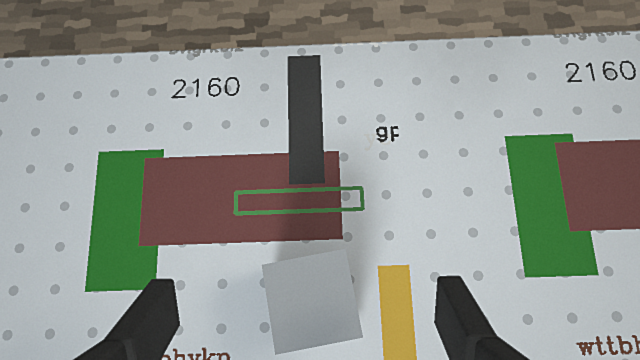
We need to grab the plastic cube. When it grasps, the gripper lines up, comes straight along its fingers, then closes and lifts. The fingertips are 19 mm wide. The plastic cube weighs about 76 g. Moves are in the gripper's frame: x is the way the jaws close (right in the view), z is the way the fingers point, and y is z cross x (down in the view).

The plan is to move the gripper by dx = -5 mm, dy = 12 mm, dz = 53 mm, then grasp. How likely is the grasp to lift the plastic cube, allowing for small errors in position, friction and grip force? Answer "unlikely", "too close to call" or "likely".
likely

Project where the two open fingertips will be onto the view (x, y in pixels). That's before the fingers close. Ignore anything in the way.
(205, 264) and (397, 262)

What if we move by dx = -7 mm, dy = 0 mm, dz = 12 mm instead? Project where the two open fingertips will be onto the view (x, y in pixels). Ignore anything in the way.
(172, 286) and (412, 283)

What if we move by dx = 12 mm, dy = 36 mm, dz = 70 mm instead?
(248, 286) and (420, 285)

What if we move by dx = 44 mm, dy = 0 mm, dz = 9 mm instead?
(289, 289) and (537, 287)

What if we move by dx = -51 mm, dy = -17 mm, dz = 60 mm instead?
(119, 209) and (310, 206)

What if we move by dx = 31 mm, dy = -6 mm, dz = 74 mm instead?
(277, 217) and (457, 214)

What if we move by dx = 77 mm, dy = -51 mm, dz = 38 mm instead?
(366, 151) and (597, 147)

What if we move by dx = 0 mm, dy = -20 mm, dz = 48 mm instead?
(207, 210) and (412, 208)
